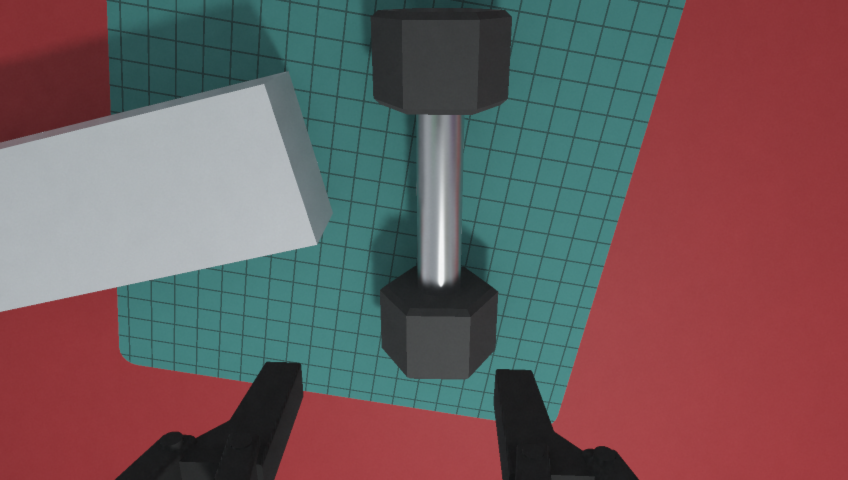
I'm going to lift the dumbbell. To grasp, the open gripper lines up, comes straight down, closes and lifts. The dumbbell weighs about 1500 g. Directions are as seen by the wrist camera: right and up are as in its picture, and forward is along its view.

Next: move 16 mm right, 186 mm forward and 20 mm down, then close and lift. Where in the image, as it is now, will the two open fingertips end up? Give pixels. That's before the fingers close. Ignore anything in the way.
[393, 341] and [484, 344]

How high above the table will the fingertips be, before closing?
31 mm

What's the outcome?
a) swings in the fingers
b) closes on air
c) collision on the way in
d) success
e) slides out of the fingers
c
